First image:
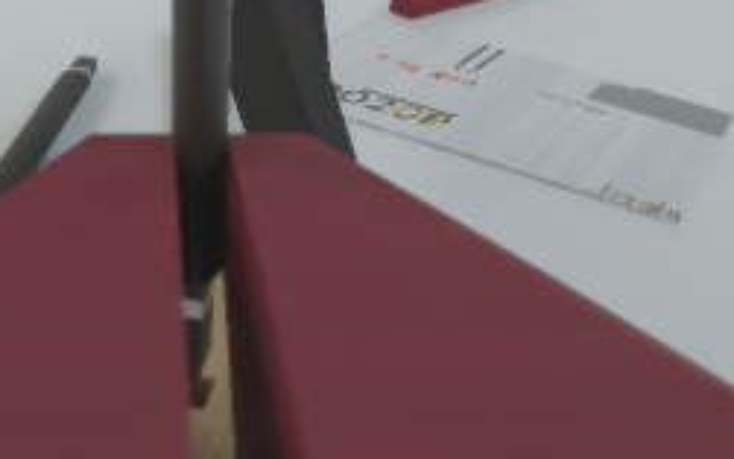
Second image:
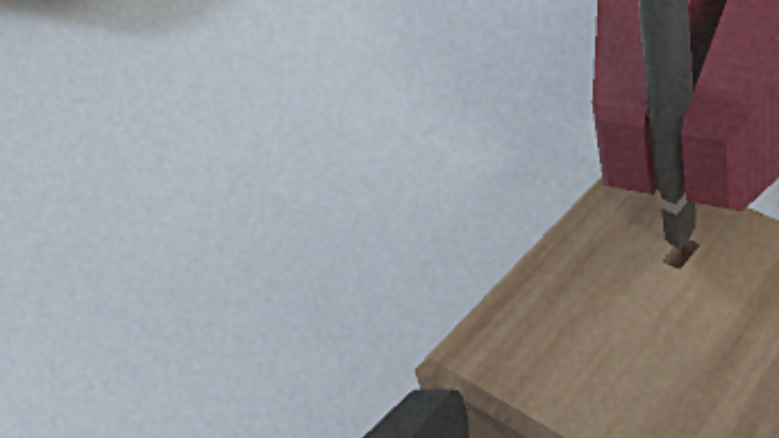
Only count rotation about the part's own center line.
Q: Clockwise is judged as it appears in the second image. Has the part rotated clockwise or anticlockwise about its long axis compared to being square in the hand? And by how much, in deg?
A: 16 degrees clockwise

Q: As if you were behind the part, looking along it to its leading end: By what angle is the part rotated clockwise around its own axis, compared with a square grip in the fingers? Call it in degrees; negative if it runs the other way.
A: 16
